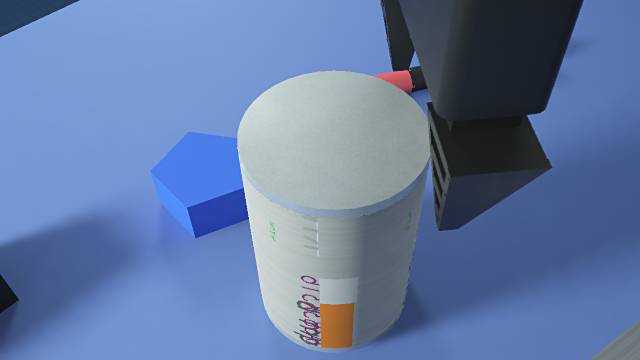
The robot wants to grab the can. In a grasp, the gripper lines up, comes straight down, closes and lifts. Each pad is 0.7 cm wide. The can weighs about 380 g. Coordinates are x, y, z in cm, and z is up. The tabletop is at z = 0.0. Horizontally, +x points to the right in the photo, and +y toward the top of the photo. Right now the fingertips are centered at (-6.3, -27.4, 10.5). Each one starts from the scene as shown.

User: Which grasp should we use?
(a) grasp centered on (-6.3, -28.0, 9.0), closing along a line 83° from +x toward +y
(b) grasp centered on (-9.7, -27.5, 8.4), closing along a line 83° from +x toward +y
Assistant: (b)
